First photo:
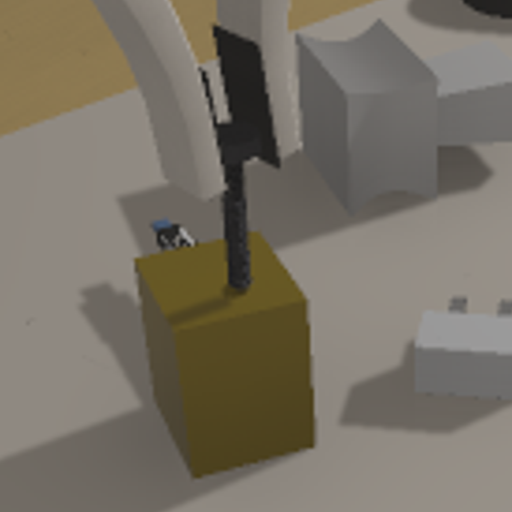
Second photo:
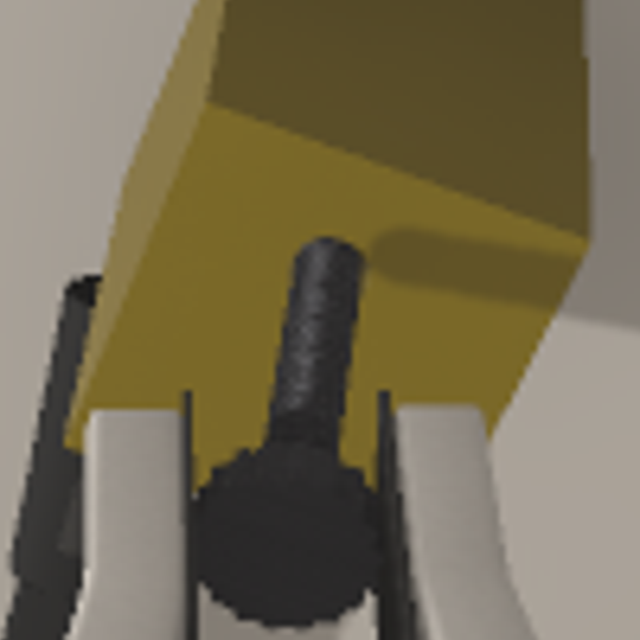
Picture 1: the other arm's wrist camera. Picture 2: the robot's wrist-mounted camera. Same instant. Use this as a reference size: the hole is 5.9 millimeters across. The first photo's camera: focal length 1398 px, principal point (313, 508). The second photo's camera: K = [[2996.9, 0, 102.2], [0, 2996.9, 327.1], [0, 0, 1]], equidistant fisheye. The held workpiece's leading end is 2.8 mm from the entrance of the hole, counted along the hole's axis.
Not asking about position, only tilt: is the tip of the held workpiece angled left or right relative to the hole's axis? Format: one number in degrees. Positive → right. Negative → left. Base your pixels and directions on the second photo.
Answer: 1
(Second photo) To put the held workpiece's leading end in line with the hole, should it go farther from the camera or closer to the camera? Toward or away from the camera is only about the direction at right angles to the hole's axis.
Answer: Farther
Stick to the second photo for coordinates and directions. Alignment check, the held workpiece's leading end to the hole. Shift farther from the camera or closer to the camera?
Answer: Farther
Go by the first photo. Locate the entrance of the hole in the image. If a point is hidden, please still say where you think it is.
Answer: (233, 290)
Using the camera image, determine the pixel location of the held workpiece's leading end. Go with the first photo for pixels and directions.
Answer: (240, 283)
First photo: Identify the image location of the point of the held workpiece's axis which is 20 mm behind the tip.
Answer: (233, 195)
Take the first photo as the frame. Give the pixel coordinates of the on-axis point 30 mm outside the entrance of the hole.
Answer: (220, 159)
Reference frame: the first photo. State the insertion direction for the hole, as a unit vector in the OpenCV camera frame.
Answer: [0.05, 0.76, 0.64]
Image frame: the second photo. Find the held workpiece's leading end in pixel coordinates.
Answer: (328, 264)
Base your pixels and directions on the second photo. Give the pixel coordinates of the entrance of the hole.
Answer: (330, 274)
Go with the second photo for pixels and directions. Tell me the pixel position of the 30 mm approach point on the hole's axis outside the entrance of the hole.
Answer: (302, 530)
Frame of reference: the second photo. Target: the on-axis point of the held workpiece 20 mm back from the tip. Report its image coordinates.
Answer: (303, 430)
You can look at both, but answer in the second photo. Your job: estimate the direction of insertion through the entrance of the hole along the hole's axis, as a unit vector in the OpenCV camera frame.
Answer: [0.12, -0.55, 0.82]
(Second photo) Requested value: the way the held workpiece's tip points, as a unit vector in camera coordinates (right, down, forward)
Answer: [0.14, -0.55, 0.82]
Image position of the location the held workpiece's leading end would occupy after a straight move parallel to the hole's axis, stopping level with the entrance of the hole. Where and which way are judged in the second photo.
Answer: (331, 243)
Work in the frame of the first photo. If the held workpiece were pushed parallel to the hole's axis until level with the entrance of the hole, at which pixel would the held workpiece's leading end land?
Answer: (241, 295)
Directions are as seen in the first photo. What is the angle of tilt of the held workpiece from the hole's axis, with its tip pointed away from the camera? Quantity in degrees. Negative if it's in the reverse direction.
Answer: -1
